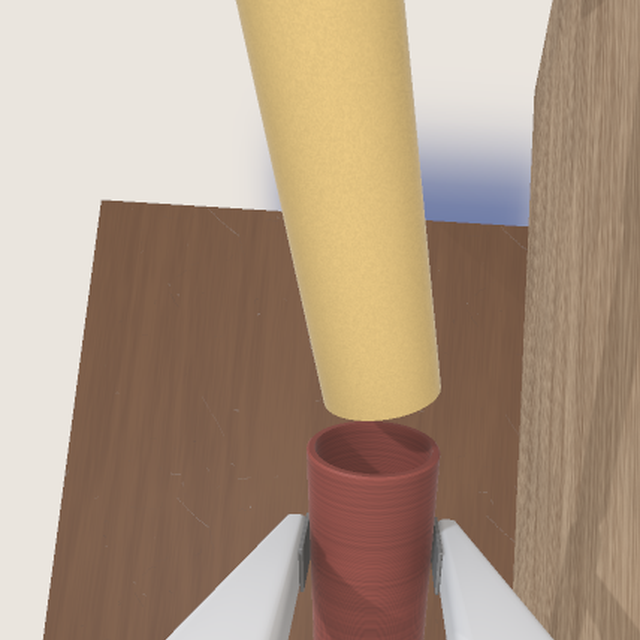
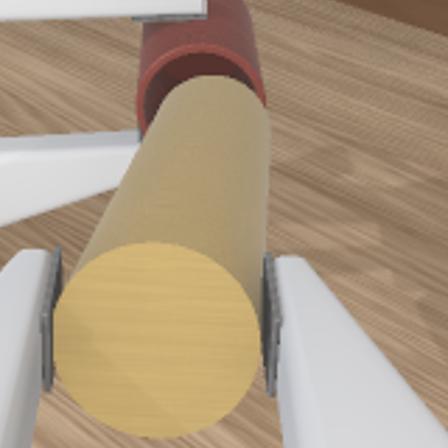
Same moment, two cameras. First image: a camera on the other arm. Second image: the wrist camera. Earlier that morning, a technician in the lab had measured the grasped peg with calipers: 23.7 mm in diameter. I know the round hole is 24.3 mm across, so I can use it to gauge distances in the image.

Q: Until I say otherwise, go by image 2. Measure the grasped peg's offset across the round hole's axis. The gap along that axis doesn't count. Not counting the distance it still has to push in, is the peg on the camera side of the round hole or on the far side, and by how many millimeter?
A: On the far side, 1.4 mm.

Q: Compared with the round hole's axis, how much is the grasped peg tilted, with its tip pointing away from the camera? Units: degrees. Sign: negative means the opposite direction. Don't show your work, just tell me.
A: 10

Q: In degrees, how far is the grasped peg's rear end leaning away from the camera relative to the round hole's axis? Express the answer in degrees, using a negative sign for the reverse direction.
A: -10

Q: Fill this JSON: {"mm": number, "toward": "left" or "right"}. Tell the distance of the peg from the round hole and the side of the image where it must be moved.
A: {"mm": 2.1, "toward": "left"}

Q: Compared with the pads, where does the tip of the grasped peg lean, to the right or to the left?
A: right

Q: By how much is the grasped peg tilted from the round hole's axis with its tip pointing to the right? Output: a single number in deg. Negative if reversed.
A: 4

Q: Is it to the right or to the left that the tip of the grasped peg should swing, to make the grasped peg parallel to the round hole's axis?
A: left
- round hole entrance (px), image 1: (374, 446)
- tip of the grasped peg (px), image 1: (382, 392)
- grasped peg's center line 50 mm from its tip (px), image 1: (335, 89)
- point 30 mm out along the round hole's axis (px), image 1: (378, 295)
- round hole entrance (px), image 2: (201, 108)
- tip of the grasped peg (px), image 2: (212, 133)
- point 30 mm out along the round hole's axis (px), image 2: (203, 164)
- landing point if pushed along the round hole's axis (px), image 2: (211, 113)
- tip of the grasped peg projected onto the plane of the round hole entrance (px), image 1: (380, 442)
